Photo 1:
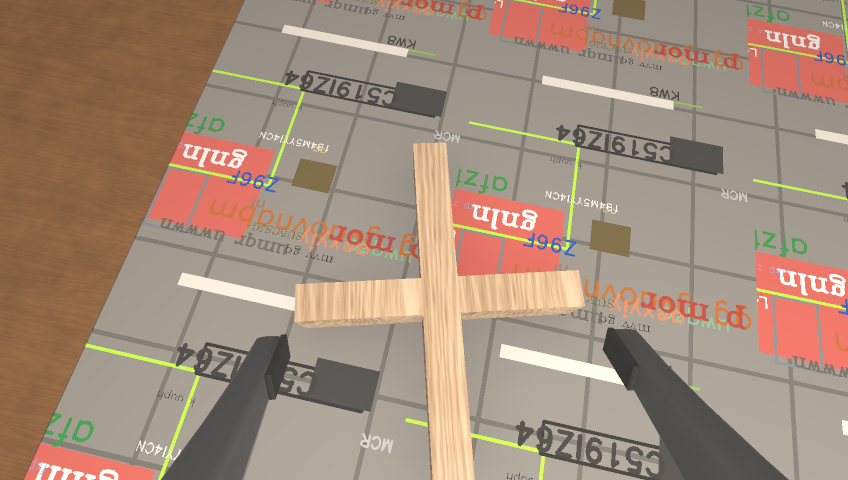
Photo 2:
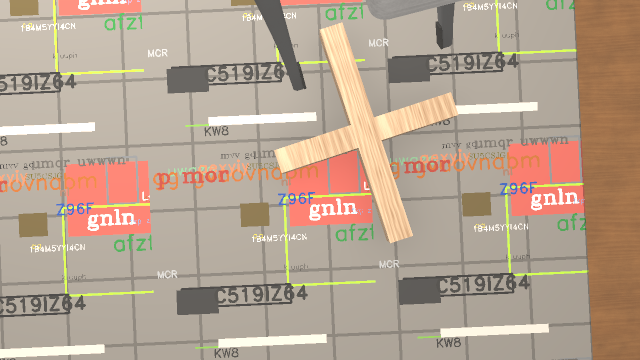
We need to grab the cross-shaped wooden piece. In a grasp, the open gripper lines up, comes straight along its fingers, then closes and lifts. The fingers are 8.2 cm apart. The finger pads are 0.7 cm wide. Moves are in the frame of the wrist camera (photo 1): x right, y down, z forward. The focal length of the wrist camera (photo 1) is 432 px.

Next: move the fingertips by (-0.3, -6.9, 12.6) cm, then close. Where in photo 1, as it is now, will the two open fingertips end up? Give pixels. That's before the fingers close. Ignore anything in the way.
(355, 162) and (504, 161)

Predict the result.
It's held firmly, and lifts cleanly.

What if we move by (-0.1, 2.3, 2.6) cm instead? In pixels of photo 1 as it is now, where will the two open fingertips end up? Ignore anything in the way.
(310, 398) and (567, 392)

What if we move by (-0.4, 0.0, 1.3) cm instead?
(287, 334) and (571, 328)

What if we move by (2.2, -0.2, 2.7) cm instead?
(383, 319) and (635, 314)
